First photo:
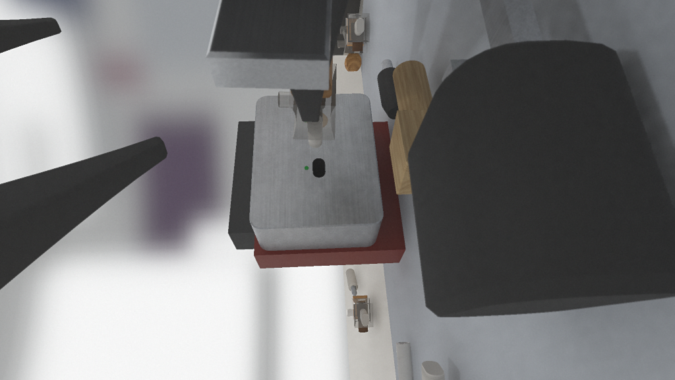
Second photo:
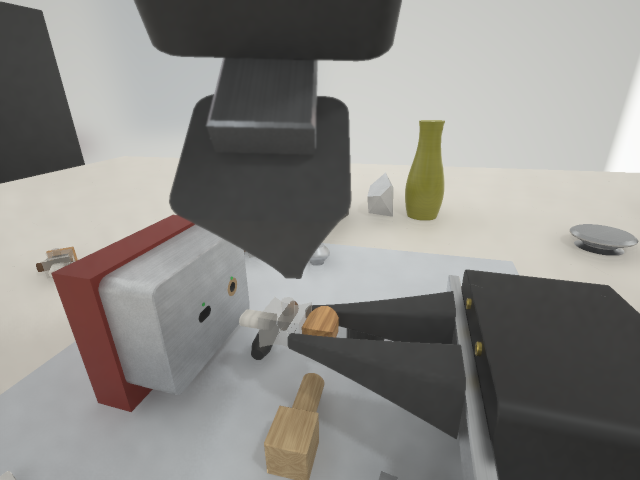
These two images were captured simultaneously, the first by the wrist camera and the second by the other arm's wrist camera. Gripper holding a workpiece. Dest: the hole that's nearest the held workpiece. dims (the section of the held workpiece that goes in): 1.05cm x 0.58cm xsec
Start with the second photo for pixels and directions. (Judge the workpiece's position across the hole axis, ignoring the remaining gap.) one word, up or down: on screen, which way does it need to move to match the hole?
down
